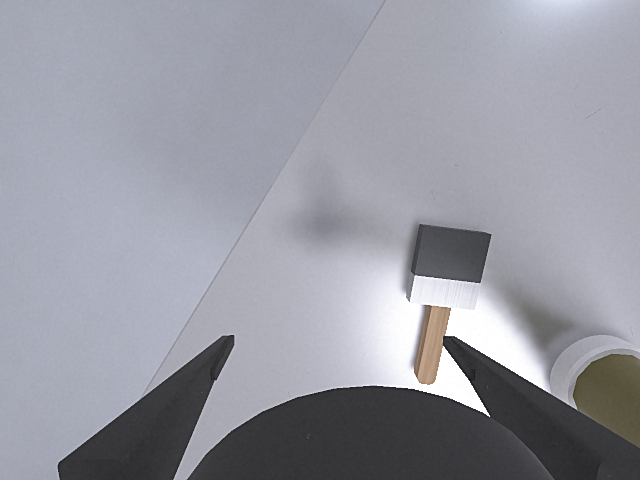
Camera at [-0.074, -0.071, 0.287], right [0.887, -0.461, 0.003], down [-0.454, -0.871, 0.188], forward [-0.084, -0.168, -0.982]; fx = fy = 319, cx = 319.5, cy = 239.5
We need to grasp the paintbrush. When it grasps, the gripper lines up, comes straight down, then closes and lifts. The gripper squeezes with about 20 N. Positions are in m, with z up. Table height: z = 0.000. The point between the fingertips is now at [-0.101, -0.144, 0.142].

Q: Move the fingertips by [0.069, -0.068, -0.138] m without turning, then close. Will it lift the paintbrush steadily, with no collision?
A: Yes

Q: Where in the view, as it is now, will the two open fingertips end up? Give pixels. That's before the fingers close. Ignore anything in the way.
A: [373, 294] and [482, 294]

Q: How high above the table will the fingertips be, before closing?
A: 0.004 m
